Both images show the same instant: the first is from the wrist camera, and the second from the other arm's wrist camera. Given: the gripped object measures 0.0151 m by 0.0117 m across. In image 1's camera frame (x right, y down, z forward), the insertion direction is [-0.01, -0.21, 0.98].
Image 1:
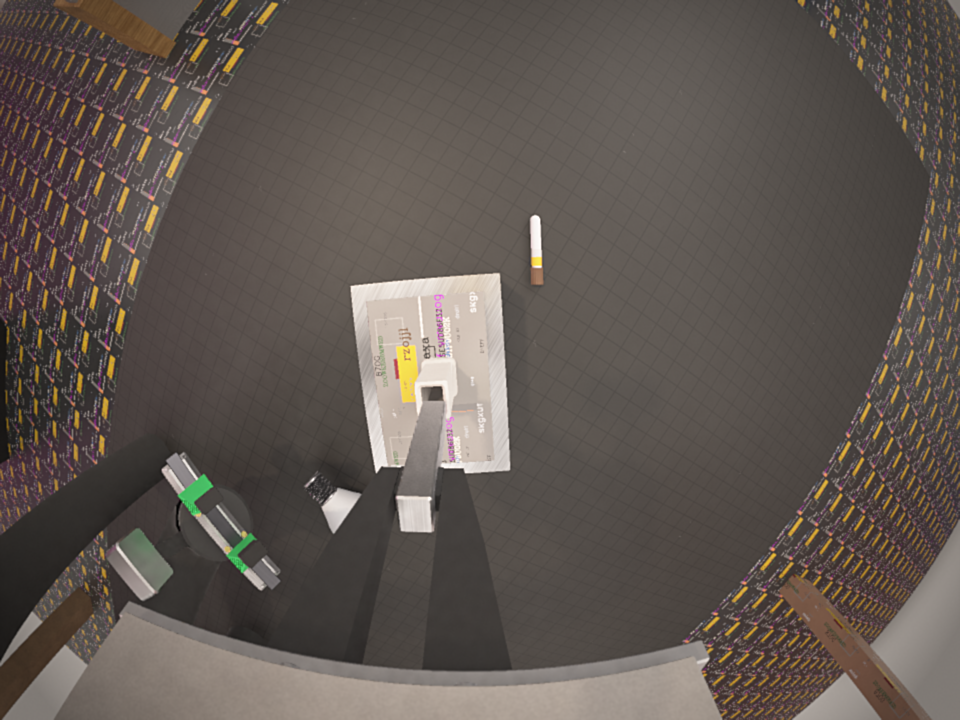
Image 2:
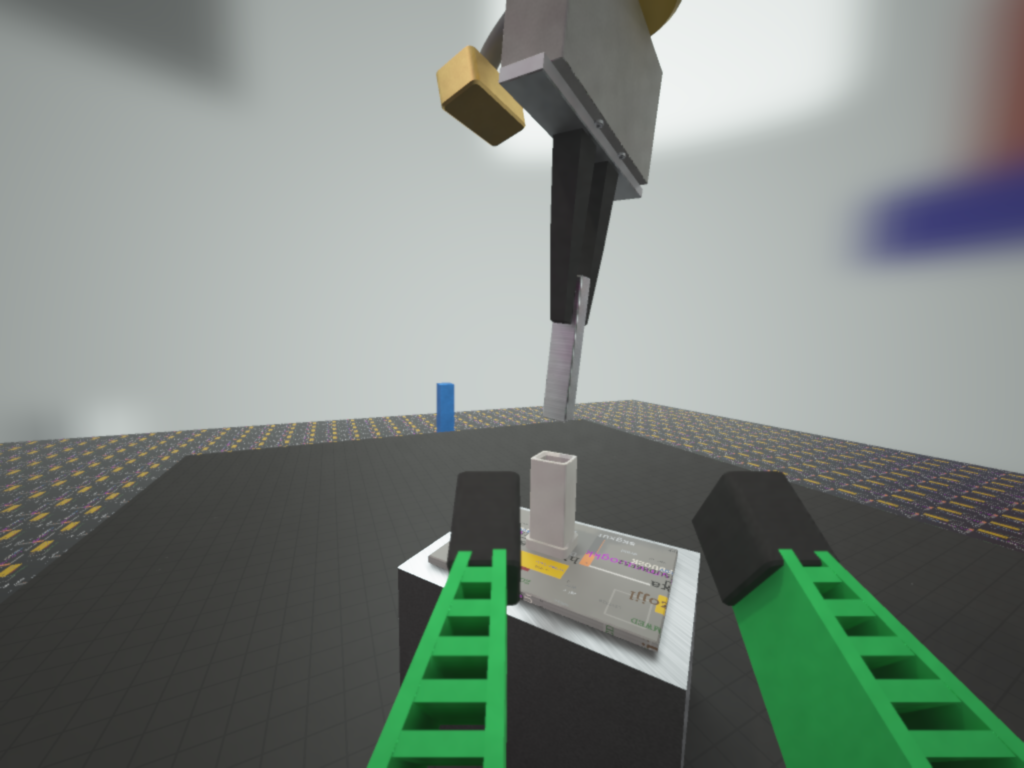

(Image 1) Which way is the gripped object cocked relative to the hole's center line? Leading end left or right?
Left

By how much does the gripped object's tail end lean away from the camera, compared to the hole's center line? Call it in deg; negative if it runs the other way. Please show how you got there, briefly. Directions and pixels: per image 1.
Leading end at (434, 414)
50 mm back along its center line: (423, 468)
If it were straight, that would be at (422, 458)
The difference has a component of 9.6 px away from the camera
At about 2.28 px/mm, that's 9.6 / 2.28 = 4.2 mm
Its tail end leans asin(4.2 / 50) = 5° that way, so its leading end points toward the camera
So: +5

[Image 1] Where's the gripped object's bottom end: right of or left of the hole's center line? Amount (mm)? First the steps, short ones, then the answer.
Leading end at (434, 414), hole at (432, 400)
Gap along the axis ≈ 22.2 mm
Pushed straight in, it lands at (438, 400)
Its miss has a component of 5.5 px right
Scale that way ≈ 1.81 px/mm
Offset = 5.5 / 1.81 = 3.0 mm
So: Right, 3.0 mm

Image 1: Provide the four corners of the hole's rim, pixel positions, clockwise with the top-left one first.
(419, 387), (442, 386), (444, 413), (422, 414)

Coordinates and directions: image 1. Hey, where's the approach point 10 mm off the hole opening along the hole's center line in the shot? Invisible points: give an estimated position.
(430, 406)

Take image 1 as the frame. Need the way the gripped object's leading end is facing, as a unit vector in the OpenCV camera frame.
[-0.02, -0.30, 0.96]

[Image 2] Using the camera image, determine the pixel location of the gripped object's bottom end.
(557, 418)

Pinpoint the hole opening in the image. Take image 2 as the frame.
(554, 457)

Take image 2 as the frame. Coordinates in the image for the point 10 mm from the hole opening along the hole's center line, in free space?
(554, 440)

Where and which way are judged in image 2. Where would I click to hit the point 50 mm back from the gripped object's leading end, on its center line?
(567, 331)

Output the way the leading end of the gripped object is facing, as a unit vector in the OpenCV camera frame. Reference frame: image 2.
[-0.09, 0.98, 0.15]

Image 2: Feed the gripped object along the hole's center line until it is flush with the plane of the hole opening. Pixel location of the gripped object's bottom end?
(556, 455)

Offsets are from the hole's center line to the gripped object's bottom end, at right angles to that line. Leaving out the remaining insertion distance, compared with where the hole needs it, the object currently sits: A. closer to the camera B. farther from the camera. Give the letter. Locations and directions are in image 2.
B

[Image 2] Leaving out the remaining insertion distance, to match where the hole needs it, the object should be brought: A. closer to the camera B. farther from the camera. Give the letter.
A
